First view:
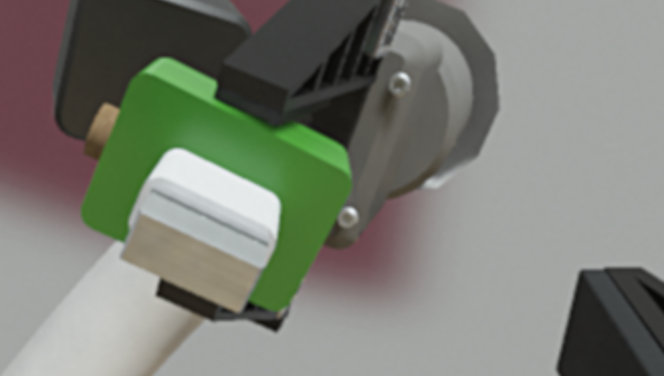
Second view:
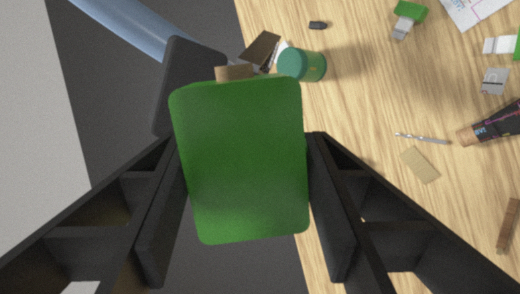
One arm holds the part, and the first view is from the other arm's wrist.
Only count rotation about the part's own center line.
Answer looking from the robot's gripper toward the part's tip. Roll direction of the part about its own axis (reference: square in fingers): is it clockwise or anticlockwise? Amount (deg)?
anticlockwise, 7.4°
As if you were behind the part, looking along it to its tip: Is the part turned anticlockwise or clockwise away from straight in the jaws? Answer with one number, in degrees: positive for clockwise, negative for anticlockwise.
-7.4
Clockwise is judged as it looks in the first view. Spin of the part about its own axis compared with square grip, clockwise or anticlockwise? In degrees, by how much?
clockwise, 7.4°
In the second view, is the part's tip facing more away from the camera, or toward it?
away
